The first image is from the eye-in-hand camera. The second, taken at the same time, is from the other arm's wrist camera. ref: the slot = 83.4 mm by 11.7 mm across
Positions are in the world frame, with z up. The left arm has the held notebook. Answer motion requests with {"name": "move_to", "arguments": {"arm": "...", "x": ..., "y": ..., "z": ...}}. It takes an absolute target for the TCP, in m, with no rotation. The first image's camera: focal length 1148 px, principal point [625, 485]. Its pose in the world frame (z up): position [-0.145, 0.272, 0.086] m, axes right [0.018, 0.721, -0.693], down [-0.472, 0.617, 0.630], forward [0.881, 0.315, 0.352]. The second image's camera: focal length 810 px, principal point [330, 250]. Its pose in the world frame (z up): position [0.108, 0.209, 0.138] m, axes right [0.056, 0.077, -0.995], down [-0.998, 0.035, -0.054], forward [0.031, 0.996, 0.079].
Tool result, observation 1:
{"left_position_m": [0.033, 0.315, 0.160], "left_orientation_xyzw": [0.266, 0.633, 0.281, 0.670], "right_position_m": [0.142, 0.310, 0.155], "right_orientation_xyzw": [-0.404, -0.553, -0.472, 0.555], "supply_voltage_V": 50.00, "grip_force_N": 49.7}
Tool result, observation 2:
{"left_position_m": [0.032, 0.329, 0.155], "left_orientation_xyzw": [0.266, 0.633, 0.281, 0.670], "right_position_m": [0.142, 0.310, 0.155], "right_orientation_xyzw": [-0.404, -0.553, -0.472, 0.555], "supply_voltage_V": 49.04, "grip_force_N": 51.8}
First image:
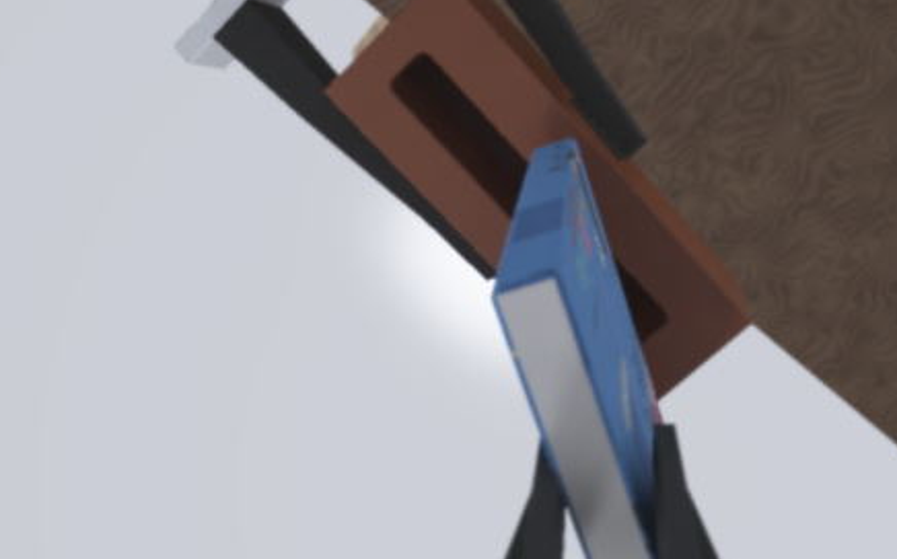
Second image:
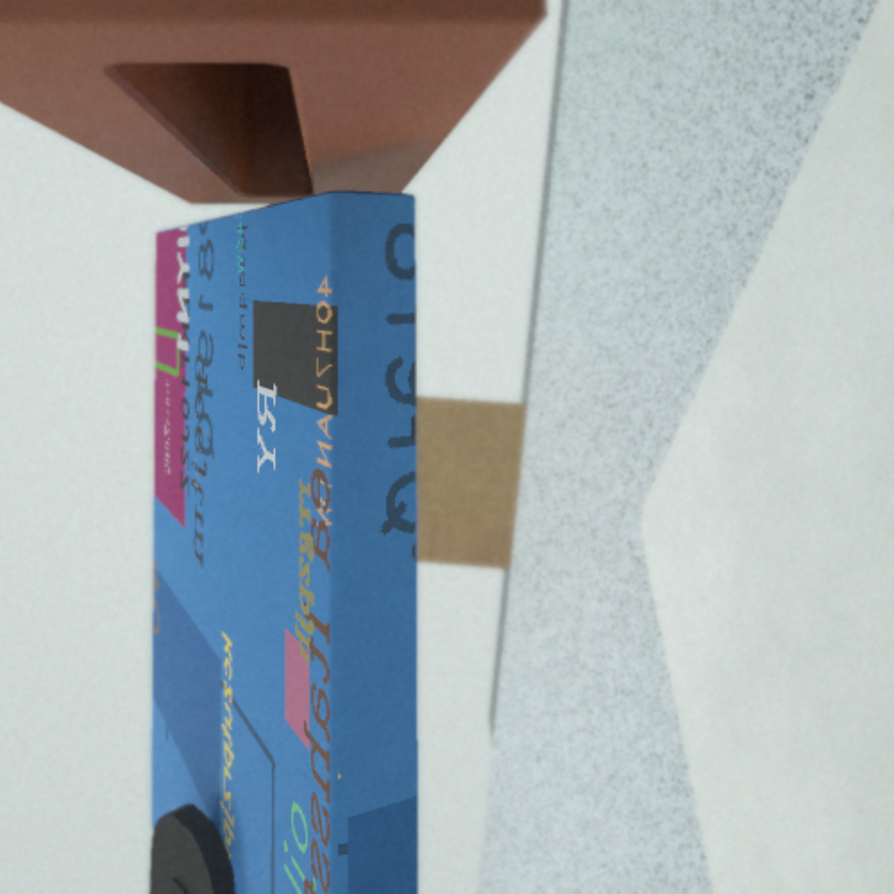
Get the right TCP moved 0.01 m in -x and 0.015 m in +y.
{"name": "move_to", "arguments": {"arm": "right", "x": 0.132, "y": 0.325, "z": 0.155}}
